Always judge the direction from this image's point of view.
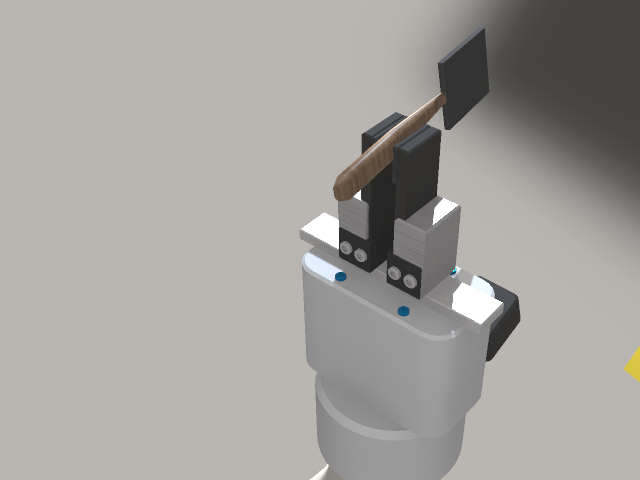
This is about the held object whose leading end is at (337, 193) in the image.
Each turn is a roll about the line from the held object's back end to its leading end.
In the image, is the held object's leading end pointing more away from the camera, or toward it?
toward
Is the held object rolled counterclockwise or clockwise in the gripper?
counterclockwise
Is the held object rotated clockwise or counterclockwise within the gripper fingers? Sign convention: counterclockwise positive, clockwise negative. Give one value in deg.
10.5
